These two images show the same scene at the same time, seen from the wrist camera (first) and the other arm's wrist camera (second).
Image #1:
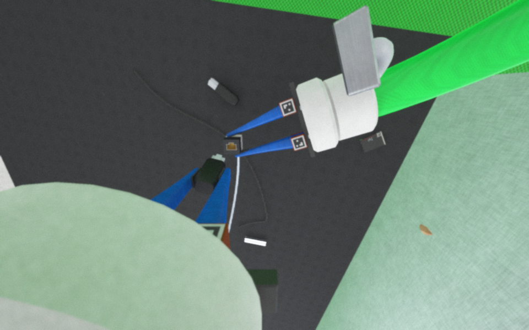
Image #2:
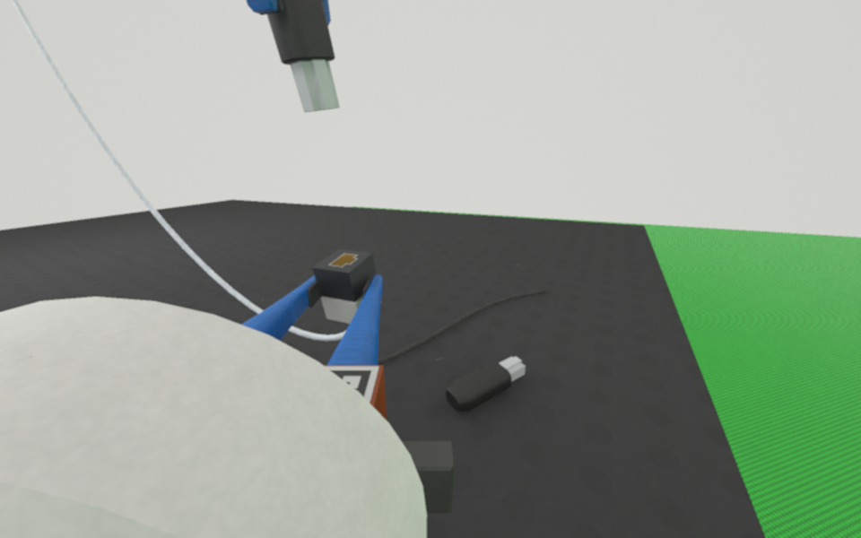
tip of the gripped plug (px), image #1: (218, 159)
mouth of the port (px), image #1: (231, 147)
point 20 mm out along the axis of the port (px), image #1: (228, 151)
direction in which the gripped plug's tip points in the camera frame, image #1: [-0.05, -0.39, 0.92]
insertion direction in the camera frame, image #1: [0.01, -0.36, 0.93]
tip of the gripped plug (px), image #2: (322, 110)
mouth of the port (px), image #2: (343, 259)
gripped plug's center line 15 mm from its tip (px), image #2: (309, 61)
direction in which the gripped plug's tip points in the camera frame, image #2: [0.11, 0.85, 0.52]
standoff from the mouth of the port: 64 mm
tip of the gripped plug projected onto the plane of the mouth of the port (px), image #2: (353, 260)
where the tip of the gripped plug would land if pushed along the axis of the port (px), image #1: (230, 143)

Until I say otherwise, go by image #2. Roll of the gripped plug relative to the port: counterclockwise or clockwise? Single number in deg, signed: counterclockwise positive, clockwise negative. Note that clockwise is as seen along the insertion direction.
-17

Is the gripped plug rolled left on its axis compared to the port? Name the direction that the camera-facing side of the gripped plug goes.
yes

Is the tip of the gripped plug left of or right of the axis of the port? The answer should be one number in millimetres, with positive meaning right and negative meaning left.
+5

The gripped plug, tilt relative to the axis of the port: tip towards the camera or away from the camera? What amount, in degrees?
1° away

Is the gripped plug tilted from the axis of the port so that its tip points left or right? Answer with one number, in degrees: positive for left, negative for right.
-4

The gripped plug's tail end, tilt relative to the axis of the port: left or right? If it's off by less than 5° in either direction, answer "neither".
neither
